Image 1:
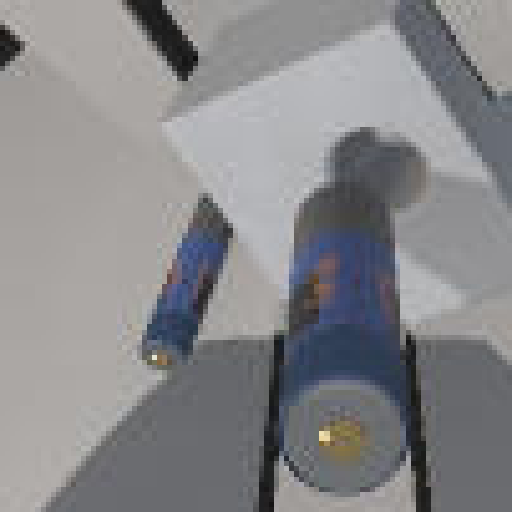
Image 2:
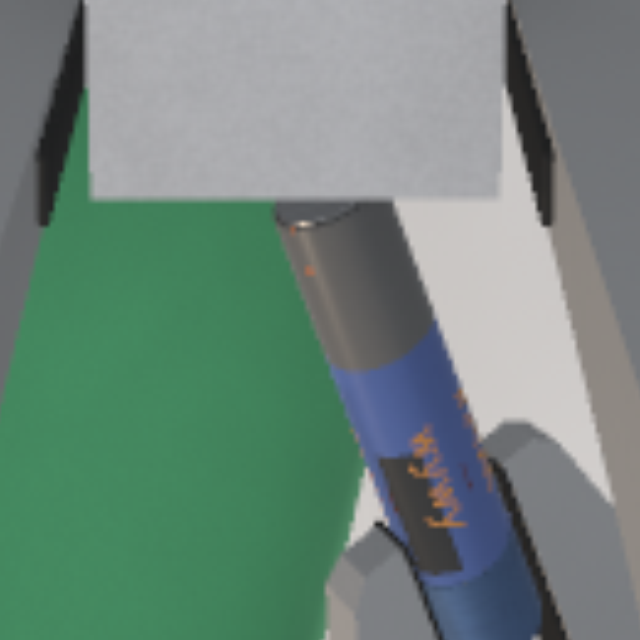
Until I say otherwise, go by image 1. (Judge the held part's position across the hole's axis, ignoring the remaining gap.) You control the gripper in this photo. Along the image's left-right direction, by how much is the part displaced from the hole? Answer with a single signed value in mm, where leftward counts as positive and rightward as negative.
+1.4 mm
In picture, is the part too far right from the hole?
No
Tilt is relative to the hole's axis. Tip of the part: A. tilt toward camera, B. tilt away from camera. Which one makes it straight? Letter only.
A
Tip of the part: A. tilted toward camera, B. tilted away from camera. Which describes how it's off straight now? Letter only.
B
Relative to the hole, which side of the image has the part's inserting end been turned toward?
Left
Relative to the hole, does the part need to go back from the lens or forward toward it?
Forward toward the lens, 0.9 mm.
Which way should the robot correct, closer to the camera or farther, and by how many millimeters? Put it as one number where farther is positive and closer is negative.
-0.9 mm
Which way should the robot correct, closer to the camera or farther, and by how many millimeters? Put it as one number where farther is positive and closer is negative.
-0.9 mm
